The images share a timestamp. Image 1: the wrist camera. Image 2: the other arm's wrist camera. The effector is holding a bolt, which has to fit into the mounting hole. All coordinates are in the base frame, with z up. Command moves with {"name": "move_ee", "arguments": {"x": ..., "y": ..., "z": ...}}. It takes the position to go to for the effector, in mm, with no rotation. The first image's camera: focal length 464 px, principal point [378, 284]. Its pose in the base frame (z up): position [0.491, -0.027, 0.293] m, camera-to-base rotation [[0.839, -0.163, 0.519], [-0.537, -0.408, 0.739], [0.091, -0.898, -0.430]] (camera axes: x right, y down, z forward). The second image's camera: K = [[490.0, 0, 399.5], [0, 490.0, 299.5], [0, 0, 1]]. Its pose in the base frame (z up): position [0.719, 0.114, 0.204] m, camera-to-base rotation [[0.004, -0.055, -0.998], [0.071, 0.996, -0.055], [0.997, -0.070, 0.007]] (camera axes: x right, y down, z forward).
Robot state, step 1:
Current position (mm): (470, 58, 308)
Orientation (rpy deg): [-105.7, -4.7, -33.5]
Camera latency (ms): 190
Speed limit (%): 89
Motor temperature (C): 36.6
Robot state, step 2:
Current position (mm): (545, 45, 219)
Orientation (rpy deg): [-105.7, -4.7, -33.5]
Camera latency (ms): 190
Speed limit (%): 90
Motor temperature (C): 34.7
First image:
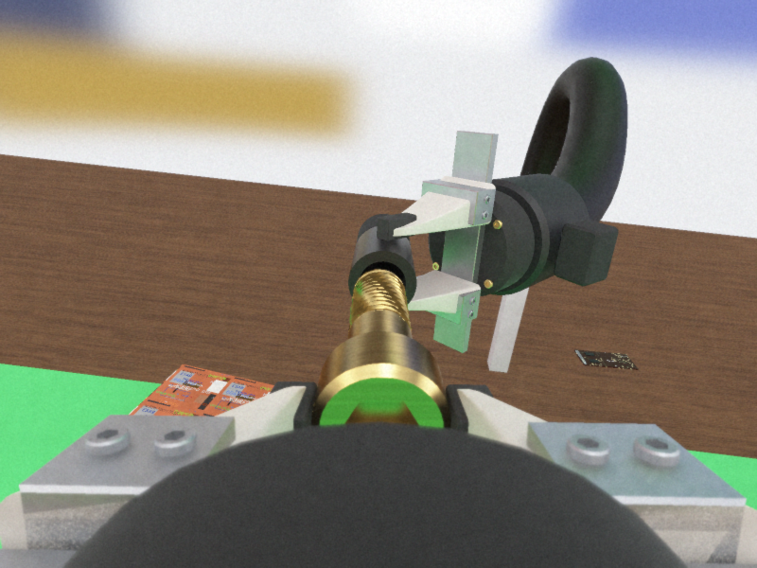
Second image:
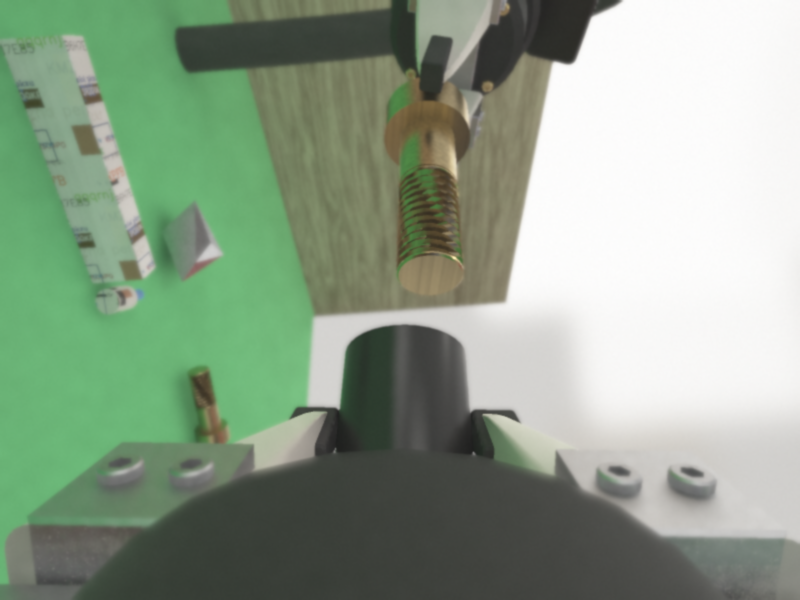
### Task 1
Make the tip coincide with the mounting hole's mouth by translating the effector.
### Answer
{"name": "move_ee", "arguments": {"x": 561, "y": 66, "z": 210}}

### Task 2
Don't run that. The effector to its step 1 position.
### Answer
{"name": "move_ee", "arguments": {"x": 470, "y": 58, "z": 308}}
